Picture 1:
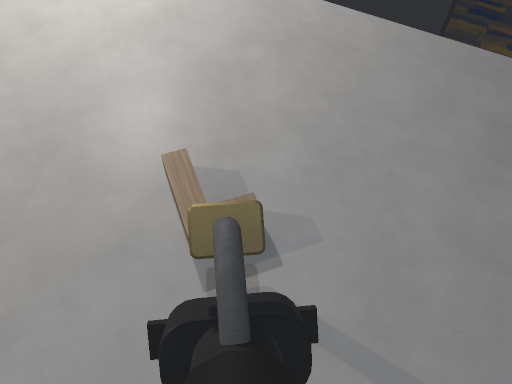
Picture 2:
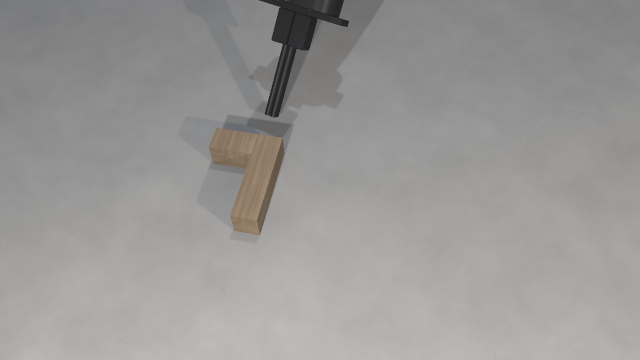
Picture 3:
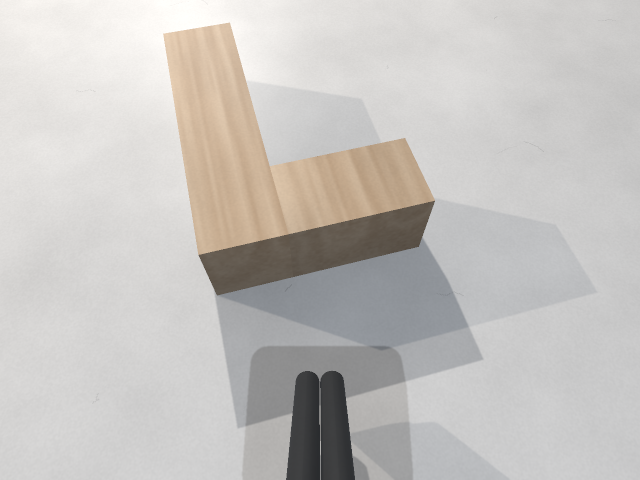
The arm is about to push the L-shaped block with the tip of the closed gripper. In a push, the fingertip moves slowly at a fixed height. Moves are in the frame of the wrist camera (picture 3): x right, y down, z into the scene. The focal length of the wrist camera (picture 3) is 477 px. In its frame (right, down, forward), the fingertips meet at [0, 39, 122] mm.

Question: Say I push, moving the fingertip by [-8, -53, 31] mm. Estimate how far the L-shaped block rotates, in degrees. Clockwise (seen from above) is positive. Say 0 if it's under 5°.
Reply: -6

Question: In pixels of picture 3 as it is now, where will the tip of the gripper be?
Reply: [294, 197]

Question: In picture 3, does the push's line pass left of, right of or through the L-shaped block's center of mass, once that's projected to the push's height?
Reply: Right of it
